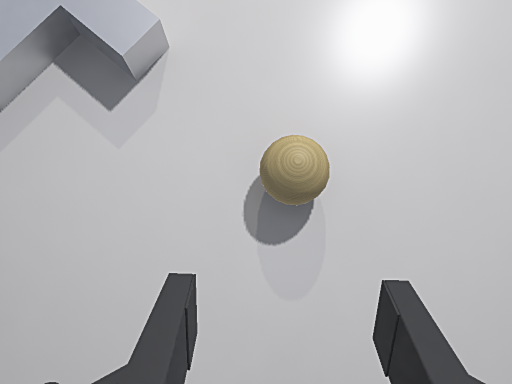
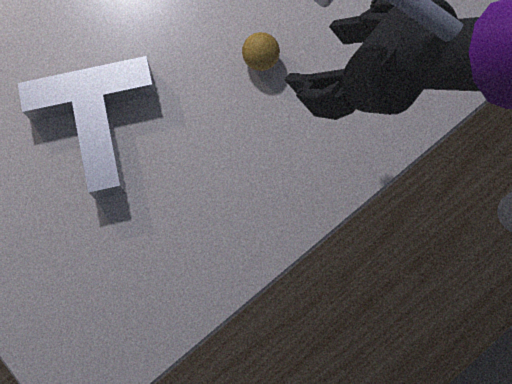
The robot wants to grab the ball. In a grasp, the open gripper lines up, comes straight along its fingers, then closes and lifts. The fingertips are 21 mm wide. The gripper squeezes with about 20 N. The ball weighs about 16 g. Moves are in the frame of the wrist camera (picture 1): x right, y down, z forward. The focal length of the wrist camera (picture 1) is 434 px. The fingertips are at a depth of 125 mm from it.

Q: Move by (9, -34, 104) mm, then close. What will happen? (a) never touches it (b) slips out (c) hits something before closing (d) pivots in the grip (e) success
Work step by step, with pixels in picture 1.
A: Open fingertips: (241, 189) and (339, 192)
Their height above the table: 16 mm
Way in: clear.
The fingers overlap it by 14 mm from their tips.
Width at the pads: 34 mm
Once gripped, the pads press on it about 15° from head-on.
Weight: about 16 g
Center of mass: (294, 170)
The pads can hold that.
Answer: e

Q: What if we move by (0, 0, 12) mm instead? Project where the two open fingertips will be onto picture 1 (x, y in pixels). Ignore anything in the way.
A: (202, 294) and (366, 299)

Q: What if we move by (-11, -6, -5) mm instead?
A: (154, 287) and (342, 293)

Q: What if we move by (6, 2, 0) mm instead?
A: (216, 310) and (396, 316)

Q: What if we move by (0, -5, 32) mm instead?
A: (208, 268) and (352, 272)
